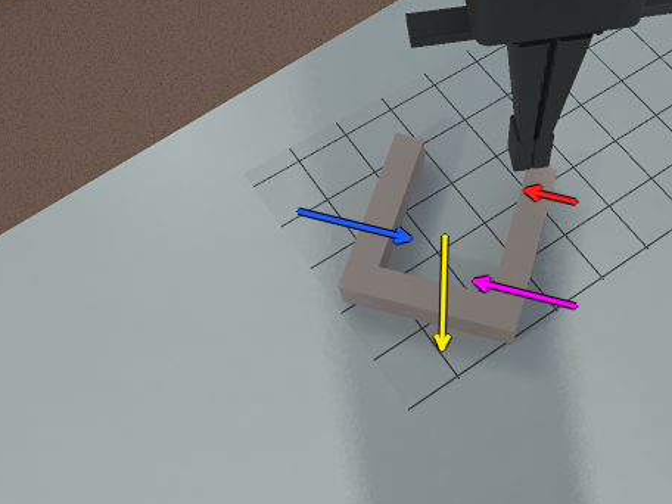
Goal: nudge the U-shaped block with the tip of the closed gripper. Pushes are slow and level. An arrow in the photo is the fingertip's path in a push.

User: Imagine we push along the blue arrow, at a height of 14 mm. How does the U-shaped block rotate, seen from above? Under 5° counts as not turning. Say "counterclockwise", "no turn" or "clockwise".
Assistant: no turn
